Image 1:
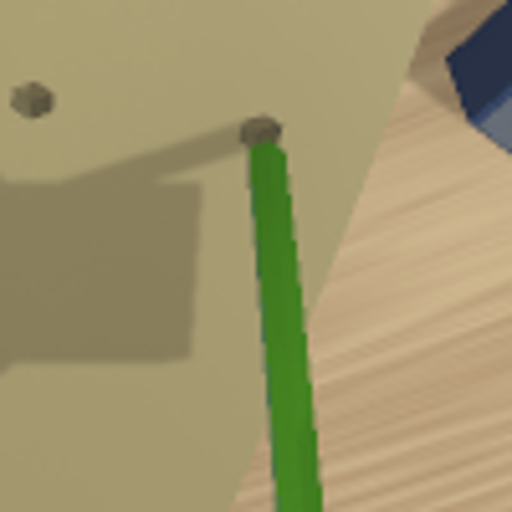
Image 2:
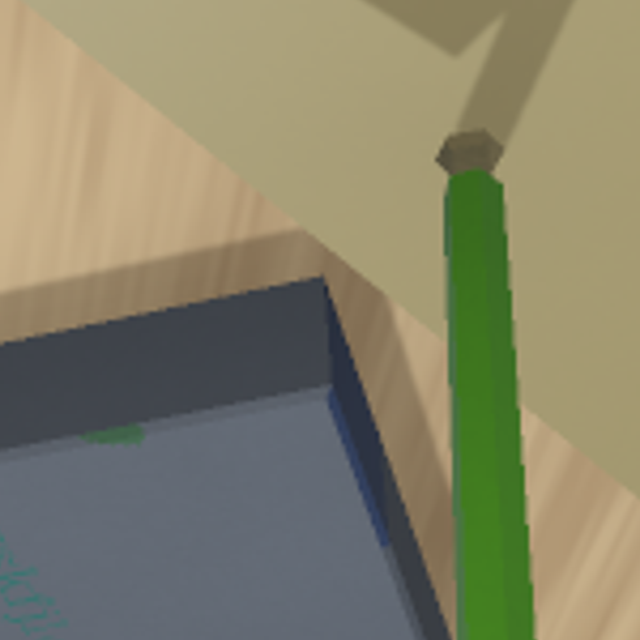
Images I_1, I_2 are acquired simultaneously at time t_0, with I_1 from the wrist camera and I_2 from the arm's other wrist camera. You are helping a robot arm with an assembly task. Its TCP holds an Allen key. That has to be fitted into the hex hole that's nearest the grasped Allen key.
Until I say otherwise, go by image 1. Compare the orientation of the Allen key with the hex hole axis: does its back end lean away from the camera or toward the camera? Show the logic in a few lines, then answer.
Leading end at (265, 153)
30 mm back along its center line: (292, 434)
If it were straight, that would be at (302, 407)
The difference has a component of 26.6 px away from the camera
At about 8.32 px/mm, that's 26.6 / 8.32 = 3.2 mm
Its back end leans asin(3.2 / 30) = 6° that way, so its leading end points toward the camera
Answer: away
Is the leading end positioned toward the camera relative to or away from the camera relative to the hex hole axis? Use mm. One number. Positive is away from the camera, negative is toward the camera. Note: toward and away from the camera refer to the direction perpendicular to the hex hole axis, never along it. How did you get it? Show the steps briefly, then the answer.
Image 1: leading end at (265, 153), hex hole at (260, 132)
Image 2: leading end at (472, 189), hex hole at (469, 155)
Let g be the gap along the axis, d the offset away from image 1's camera, and s the offset to the right in image 1
s ≈ 0.2 mm
In image 1 it looks 1.9 mm out along the axis: 0.62 g + 0.79 d = 1.9
In image 2 it looks 2.1 mm out along the axis: 0.66 g - 0.46 d + 0.59 s = 2.1
Solving: g = 3.0 mm, d = 0.0 mm
Answer: 0.0
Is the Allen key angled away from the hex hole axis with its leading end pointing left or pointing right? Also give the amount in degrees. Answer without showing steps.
right, 2°
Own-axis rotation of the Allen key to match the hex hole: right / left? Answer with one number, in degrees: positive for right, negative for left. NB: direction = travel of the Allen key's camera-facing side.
10
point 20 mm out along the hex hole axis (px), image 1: (282, 283)
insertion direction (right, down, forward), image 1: [0.00, -0.67, 0.74]
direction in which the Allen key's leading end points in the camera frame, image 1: [0.01, -0.75, 0.66]
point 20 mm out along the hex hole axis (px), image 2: (508, 396)
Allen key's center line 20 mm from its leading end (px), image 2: (484, 420)
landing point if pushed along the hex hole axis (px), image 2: (467, 156)
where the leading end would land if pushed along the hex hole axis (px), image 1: (262, 133)
